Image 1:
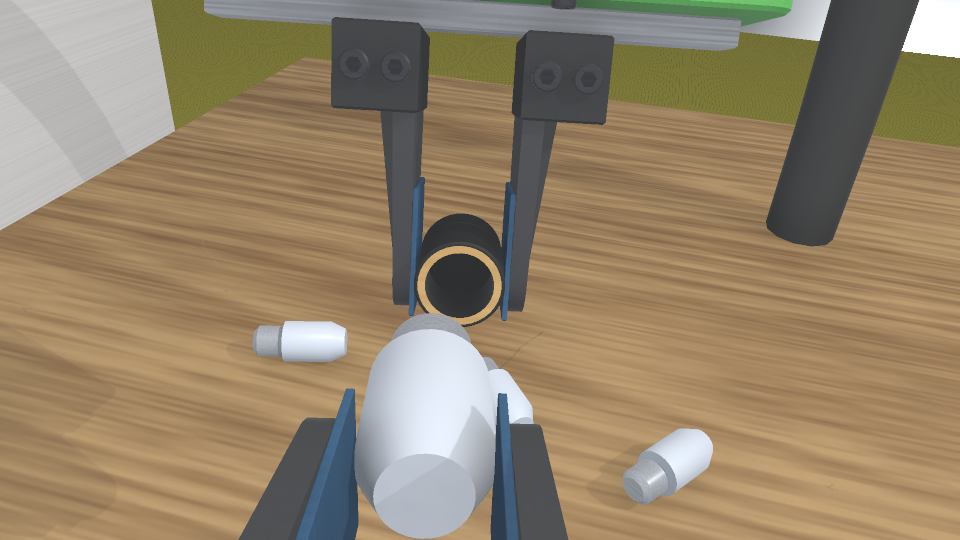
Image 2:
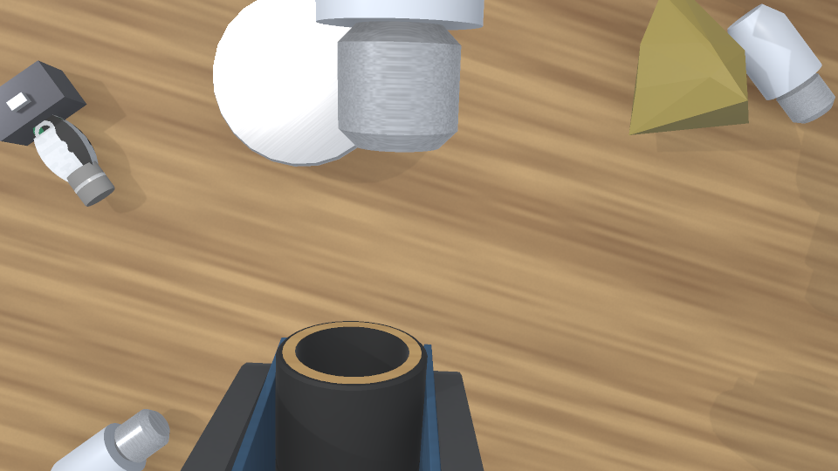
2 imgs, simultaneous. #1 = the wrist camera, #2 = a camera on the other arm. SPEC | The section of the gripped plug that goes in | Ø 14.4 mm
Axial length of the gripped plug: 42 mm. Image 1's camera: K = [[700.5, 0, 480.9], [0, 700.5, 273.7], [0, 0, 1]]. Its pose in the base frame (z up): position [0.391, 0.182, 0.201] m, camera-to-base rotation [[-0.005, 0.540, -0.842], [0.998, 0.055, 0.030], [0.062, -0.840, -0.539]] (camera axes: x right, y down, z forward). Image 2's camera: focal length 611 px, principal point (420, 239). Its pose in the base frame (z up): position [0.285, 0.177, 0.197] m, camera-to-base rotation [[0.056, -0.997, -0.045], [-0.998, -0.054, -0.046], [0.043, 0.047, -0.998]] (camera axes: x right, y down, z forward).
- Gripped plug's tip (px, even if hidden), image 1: (431, 345)
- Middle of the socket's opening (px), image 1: (459, 286)
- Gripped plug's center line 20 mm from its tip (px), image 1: (428, 403)
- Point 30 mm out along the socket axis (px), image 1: (456, 347)
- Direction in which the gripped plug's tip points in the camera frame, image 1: [-0.05, -0.34, 0.94]
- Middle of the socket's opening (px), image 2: (352, 349)
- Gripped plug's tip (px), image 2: (397, 146)
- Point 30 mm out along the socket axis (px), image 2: (361, 115)
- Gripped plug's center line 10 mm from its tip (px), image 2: (399, 60)
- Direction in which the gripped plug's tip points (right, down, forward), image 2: [-0.03, 0.96, 0.27]
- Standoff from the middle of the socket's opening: 26.5 mm
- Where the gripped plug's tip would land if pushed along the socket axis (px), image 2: (387, 346)
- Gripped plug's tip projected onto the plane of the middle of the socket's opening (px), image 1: (438, 291)

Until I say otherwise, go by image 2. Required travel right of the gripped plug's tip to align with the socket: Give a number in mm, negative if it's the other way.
-4.5

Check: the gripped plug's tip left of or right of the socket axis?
Right

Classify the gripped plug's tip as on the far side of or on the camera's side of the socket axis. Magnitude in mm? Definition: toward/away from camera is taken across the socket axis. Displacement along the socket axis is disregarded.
1.4 mm to the far side

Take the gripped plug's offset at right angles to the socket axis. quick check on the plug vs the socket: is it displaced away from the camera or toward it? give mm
away from the camera, 1.4 mm
